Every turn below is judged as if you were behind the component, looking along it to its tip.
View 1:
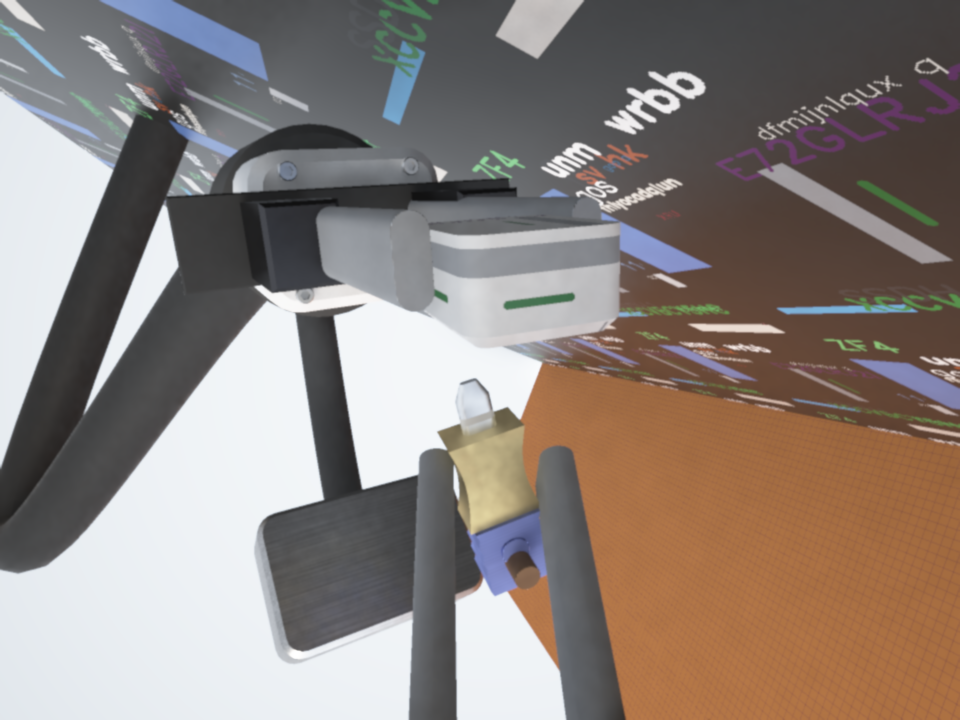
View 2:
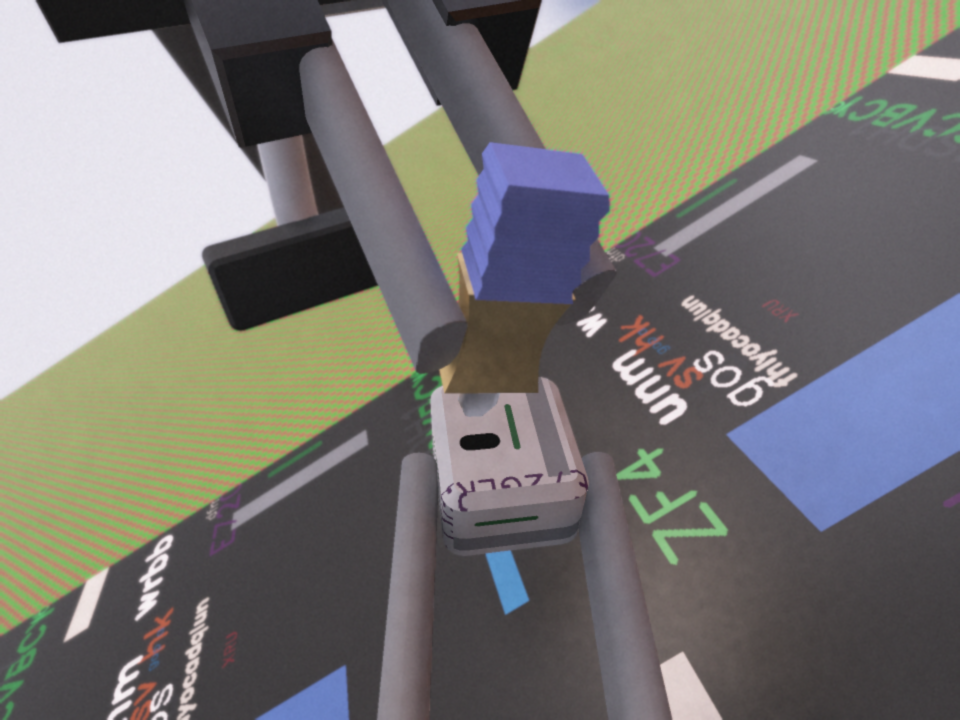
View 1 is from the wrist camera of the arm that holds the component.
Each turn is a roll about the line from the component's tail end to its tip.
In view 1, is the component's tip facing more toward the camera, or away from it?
Toward
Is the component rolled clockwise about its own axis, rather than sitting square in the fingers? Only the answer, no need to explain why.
Yes
